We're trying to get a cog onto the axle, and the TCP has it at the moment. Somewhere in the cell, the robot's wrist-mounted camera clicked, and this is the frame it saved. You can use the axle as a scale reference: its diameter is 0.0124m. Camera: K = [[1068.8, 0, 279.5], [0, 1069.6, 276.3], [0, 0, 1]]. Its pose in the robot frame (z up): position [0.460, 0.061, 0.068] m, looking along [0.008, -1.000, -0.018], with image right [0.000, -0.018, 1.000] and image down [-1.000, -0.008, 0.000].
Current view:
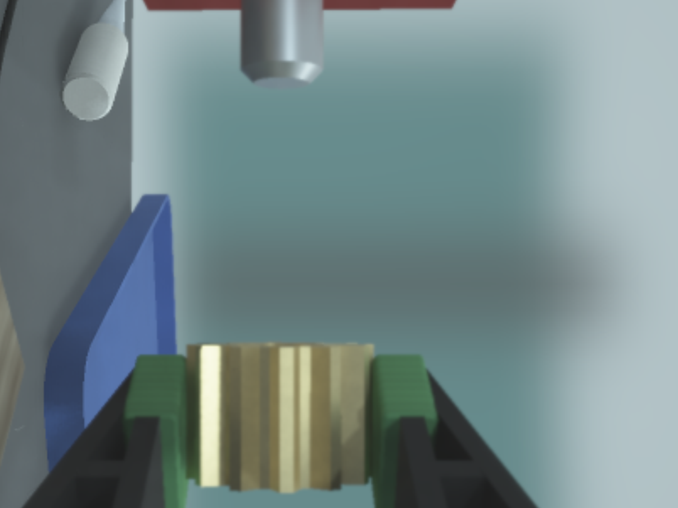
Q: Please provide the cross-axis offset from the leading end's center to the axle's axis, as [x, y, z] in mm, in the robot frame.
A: [-0.1, -4.8, 0.1]
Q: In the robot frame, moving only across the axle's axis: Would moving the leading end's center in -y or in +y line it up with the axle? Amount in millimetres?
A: 4.8 mm -y
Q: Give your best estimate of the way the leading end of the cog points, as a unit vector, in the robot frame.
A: [1.00, -0.03, 0.00]
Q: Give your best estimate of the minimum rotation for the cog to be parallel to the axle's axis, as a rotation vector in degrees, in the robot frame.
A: [0, 0, 0]
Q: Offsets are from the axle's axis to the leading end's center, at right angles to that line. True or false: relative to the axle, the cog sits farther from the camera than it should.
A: False
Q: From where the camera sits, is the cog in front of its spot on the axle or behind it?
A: in front
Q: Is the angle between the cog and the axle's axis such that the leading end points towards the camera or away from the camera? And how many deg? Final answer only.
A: 0°
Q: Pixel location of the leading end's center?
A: [280, 344]
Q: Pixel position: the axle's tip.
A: [281, 83]
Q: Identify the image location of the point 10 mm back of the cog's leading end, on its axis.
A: [279, 413]
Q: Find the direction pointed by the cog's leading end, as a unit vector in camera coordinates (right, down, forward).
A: [0.00, -1.00, 0.04]
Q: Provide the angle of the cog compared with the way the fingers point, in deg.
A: 61
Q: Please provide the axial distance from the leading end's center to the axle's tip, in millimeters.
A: 39.2
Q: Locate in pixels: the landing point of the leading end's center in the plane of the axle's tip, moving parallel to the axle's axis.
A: [280, 76]
